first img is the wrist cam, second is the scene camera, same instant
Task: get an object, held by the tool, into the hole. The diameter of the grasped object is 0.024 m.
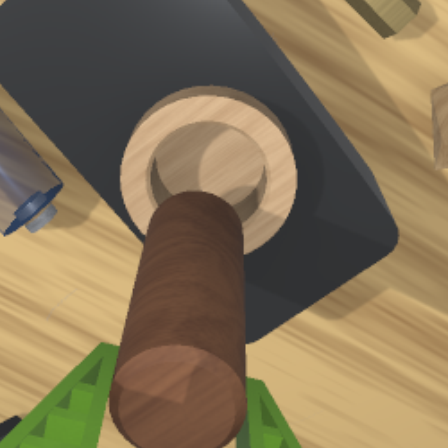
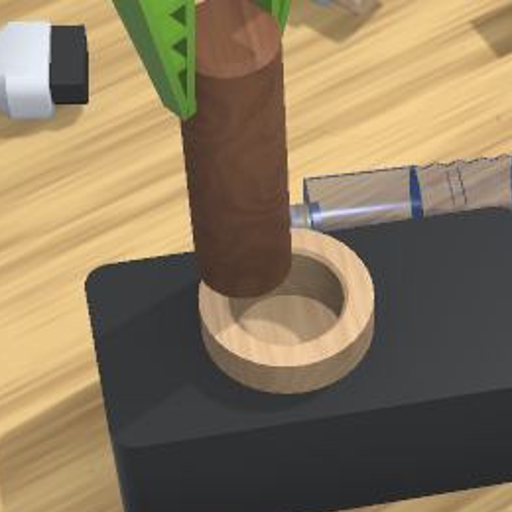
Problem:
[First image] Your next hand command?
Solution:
Shift the object 0.19 cm right and 1.38 cm to the near side. Then guide it straight in.
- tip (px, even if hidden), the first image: [195, 232]
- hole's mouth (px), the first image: [208, 181]
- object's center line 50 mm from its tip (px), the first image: [185, 327]
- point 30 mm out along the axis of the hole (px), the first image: [204, 226]
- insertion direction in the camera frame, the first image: [0.01, -0.52, 0.85]
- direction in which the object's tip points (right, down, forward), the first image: [0.01, -0.52, 0.85]
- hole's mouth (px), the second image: [286, 295]
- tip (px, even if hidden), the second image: [244, 265]
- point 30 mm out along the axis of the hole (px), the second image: [282, 216]
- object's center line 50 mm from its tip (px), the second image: [233, 126]
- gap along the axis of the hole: 0.05 cm
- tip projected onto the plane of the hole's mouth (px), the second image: [244, 266]
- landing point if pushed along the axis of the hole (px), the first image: [195, 231]
